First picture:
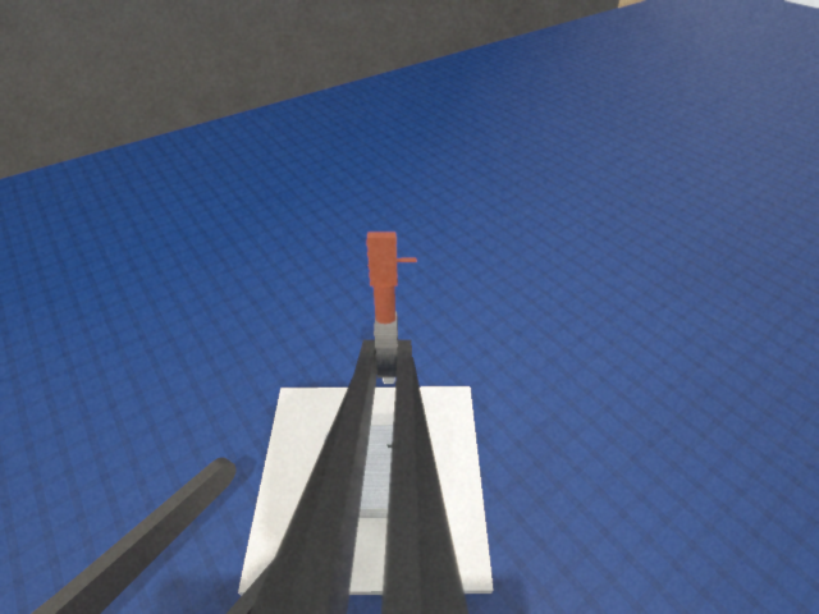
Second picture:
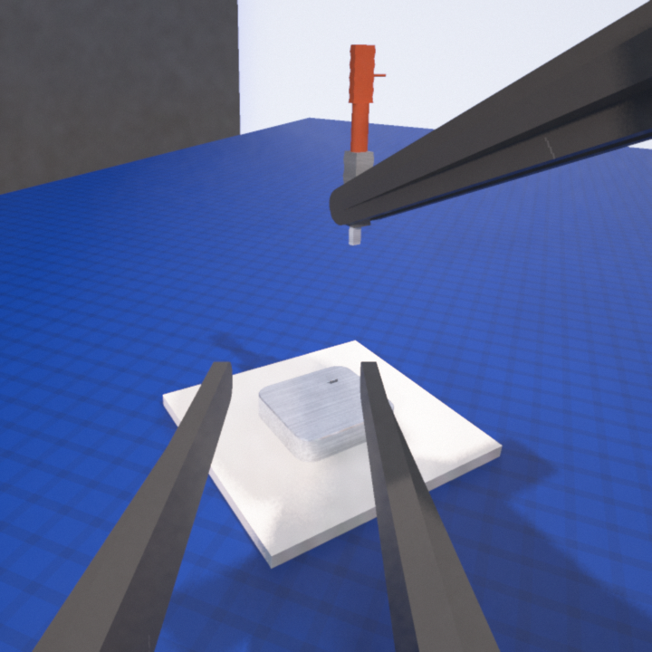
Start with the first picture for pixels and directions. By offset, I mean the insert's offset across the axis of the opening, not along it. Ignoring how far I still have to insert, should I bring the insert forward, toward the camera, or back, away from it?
I should bring it back.

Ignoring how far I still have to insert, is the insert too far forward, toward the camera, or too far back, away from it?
It's too far forward.

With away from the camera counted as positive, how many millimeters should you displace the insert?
6.5 mm

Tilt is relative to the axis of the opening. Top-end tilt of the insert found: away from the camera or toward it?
The top end is tilted 3° away from the camera.

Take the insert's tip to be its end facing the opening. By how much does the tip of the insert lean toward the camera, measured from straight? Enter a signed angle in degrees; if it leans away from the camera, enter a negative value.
3°

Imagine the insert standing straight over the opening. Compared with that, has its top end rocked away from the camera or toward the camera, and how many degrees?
Away from the camera, 3 degrees.
